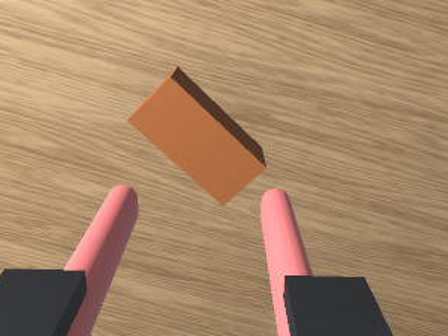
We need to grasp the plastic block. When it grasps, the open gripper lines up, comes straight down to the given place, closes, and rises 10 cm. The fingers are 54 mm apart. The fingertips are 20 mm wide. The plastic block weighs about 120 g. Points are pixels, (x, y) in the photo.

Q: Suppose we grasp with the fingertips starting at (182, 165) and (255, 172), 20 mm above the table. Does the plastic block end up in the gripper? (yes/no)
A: no
